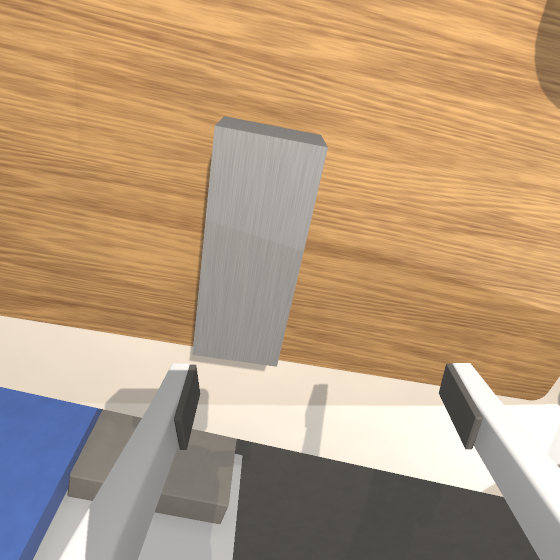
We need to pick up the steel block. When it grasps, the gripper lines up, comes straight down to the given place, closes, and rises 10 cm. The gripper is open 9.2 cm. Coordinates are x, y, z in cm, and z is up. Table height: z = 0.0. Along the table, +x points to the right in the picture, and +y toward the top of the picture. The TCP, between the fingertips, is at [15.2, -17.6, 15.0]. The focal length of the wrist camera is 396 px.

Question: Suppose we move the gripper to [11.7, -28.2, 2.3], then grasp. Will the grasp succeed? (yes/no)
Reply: no

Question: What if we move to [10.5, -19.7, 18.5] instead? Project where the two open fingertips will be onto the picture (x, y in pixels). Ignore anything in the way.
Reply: [41, 502] and [322, 502]
